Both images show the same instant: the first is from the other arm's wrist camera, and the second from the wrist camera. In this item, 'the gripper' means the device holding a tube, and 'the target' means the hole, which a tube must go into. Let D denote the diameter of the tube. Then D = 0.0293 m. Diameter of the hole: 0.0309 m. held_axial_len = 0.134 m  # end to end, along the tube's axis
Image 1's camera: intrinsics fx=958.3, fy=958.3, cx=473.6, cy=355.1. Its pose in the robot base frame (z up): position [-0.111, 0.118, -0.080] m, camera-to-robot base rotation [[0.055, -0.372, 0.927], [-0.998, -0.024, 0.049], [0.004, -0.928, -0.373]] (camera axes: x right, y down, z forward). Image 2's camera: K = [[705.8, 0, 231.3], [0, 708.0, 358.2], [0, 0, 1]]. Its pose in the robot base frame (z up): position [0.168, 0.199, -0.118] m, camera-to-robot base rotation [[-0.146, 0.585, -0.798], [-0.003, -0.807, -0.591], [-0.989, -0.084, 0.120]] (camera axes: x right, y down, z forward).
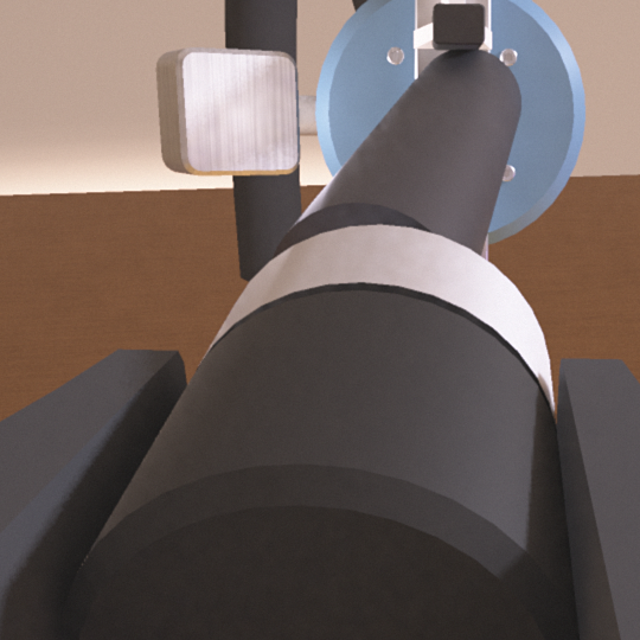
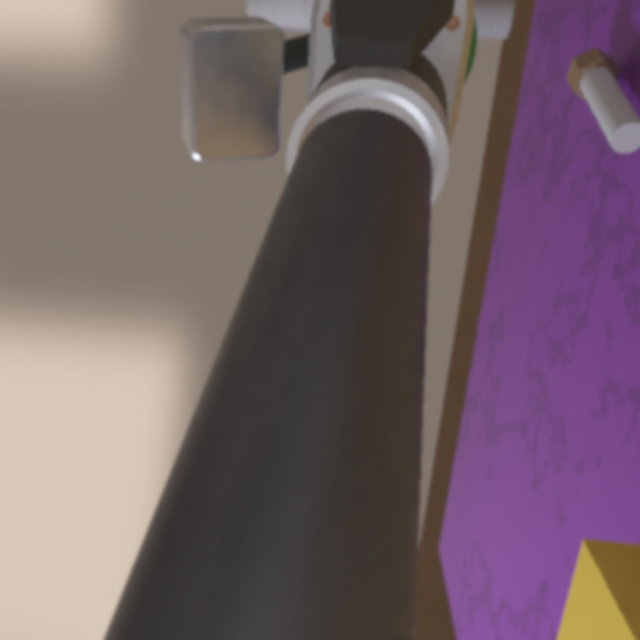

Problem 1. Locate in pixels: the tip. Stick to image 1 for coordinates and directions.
[365, 299]
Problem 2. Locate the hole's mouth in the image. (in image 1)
[385, 380]
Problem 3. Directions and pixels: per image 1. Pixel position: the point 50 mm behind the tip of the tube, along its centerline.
[419, 196]
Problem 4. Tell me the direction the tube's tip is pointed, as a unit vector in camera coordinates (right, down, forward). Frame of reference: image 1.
[-0.11, 0.45, -0.89]
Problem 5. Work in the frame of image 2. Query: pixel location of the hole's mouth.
[365, 162]
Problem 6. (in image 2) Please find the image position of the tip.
[361, 177]
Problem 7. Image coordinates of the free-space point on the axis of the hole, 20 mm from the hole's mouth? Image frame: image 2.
[357, 191]
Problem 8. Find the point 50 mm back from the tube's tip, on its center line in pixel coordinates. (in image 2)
[333, 309]
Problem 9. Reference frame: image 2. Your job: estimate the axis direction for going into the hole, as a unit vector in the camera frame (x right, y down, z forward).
[0.24, -0.55, 0.80]
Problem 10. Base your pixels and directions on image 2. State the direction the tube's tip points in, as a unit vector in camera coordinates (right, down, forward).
[0.23, -0.62, 0.75]
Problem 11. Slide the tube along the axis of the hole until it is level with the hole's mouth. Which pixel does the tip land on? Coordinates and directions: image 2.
[371, 140]
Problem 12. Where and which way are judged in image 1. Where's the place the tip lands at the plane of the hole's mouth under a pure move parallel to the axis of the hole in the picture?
[339, 386]
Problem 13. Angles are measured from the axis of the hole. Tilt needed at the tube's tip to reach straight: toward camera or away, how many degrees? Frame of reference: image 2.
Away, 5°
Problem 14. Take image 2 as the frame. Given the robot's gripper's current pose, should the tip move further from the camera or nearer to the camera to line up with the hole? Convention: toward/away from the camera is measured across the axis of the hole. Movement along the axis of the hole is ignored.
further
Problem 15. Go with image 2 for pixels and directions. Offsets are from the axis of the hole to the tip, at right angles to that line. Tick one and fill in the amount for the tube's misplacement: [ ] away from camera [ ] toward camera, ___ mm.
Toward camera, 6 mm
